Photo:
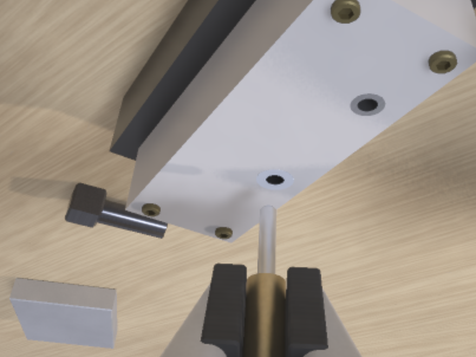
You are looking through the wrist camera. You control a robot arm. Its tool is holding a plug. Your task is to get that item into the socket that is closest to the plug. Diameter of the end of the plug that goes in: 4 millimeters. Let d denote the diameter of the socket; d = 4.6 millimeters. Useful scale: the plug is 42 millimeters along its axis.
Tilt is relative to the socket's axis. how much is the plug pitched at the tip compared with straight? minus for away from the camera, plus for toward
-2°
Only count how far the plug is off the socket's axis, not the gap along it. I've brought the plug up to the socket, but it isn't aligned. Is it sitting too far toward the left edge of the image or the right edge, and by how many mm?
The left edge, 1.4 mm
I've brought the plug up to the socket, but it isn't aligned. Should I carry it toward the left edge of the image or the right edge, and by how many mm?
The right edge, 1.4 mm
